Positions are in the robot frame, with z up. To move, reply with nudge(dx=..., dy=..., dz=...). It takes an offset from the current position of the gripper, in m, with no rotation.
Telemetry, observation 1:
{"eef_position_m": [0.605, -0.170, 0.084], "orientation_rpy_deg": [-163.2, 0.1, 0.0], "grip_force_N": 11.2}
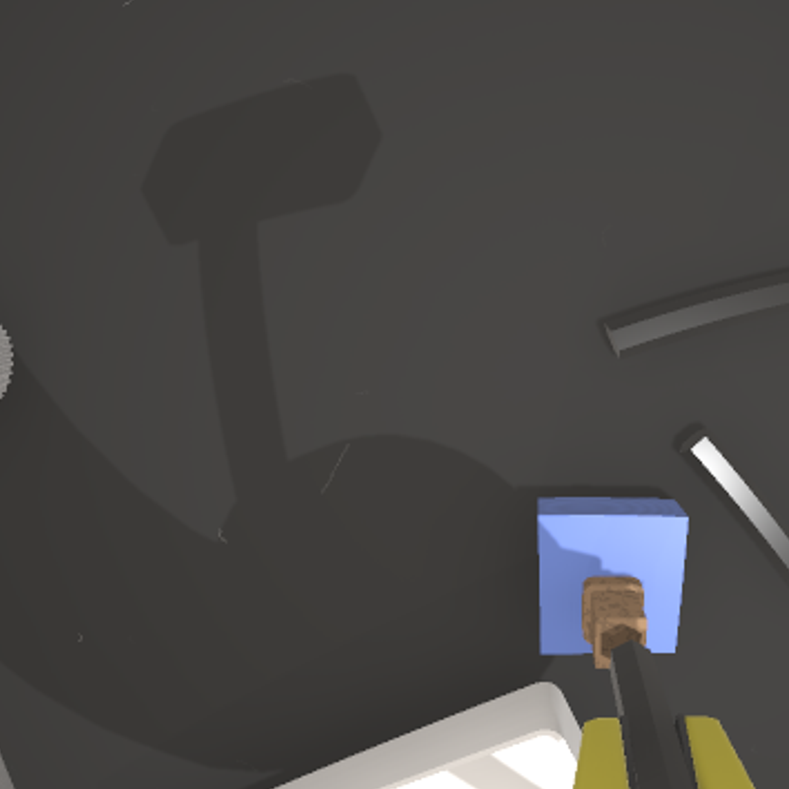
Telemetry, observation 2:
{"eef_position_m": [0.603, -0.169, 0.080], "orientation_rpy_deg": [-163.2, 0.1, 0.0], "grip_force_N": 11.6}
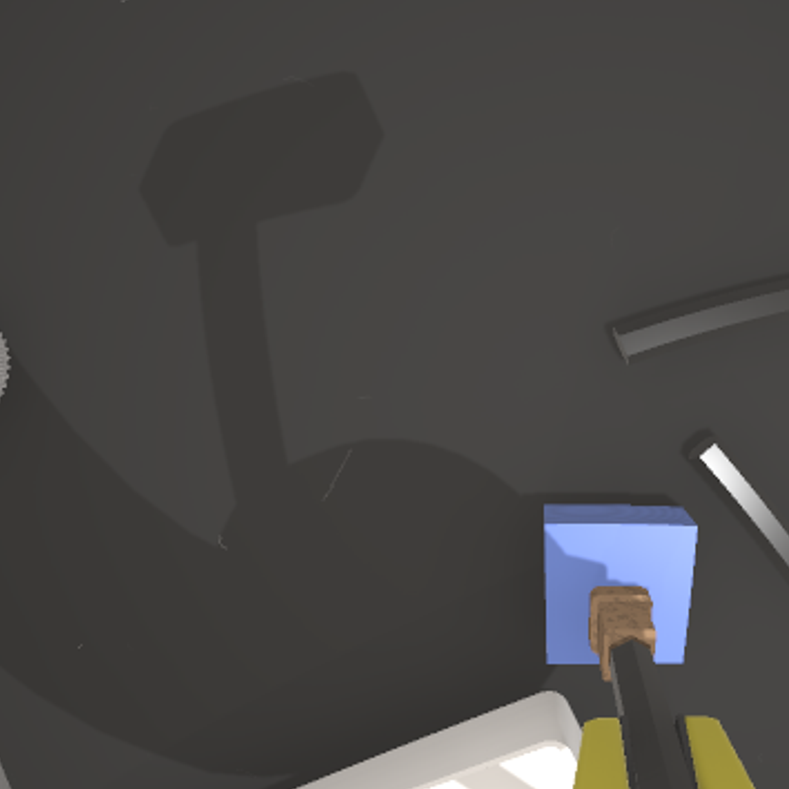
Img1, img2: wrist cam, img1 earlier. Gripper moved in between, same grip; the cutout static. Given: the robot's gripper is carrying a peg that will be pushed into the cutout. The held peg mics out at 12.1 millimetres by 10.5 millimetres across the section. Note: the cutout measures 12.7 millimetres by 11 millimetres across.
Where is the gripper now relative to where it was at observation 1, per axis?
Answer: [-0.002, 0.001, -0.004]

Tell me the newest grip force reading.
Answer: 11.6 N

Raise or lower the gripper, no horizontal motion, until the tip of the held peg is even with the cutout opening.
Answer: nudge(dx=0.000, dy=0.000, dz=-0.002)

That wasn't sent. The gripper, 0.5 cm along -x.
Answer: nudge(dx=-0.005, dy=0.000, dz=0.000)
